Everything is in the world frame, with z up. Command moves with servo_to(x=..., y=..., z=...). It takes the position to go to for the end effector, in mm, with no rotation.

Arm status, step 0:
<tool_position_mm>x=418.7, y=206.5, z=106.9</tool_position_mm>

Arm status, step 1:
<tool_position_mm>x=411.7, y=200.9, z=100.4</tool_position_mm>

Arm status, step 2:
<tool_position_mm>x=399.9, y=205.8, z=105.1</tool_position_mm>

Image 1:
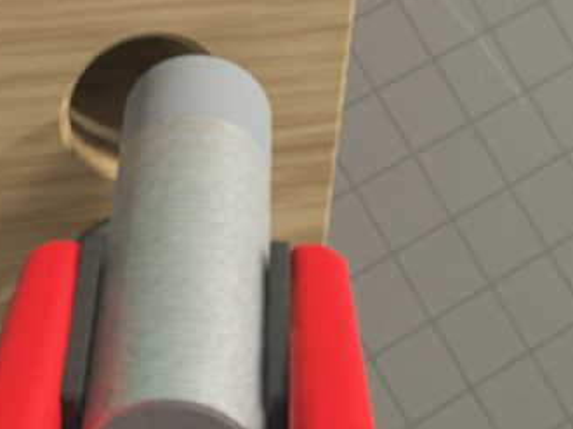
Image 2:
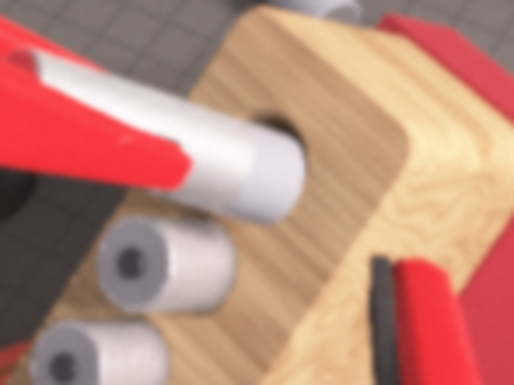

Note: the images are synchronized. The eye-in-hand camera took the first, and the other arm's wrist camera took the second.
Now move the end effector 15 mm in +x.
servo_to(x=414.9, y=205.8, z=105.1)
